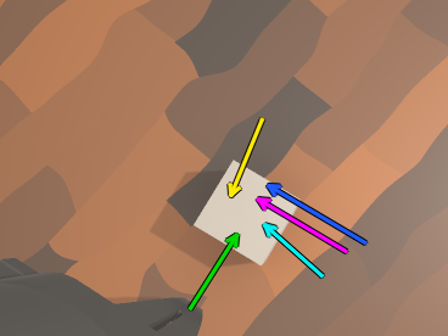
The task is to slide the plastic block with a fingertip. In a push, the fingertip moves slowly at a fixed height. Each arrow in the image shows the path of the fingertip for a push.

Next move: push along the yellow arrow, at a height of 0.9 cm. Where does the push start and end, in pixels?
From [262, 119] to [230, 195]

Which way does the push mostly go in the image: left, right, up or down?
down

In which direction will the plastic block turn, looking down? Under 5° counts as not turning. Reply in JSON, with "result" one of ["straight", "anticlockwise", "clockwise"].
{"result": "anticlockwise"}
